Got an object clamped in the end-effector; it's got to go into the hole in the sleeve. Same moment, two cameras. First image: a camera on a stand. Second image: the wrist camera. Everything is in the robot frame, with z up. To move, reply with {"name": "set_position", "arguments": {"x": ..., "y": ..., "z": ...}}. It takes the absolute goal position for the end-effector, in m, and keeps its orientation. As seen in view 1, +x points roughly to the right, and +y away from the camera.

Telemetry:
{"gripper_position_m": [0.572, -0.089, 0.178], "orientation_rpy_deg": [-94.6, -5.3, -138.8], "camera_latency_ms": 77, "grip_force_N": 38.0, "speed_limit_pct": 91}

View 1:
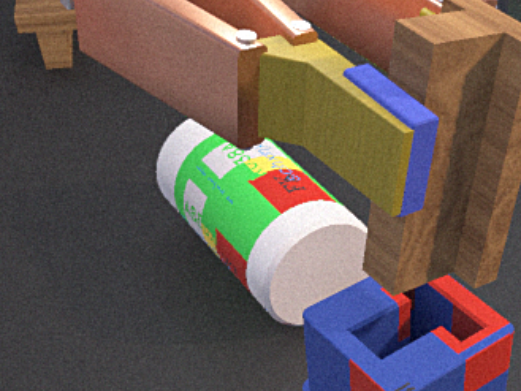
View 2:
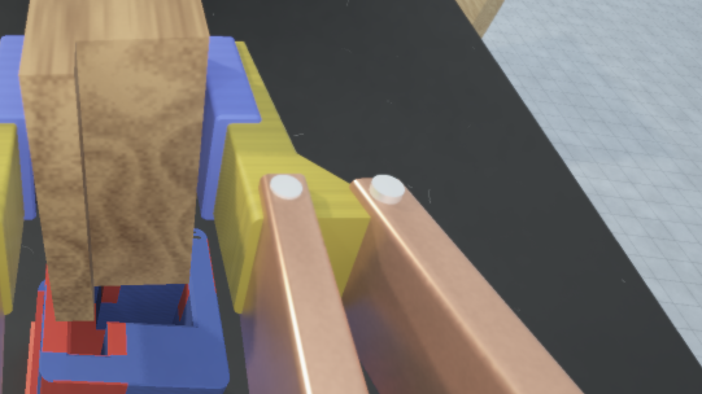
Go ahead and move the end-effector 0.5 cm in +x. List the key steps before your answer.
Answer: Now at [0.572, -0.089, 0.178]
Move by [0.005, 0.000, 0.000]
x: 0.572 + 0.005 = 0.577
y: -0.089 + 0.000 = -0.089
z: 0.178 + 0.000 = 0.178
Answer: {"name": "set_position", "arguments": {"x": 0.577, "y": -0.089, "z": 0.178}}

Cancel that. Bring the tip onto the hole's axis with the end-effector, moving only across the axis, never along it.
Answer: {"name": "set_position", "arguments": {"x": 0.569, "y": -0.093, "z": 0.178}}
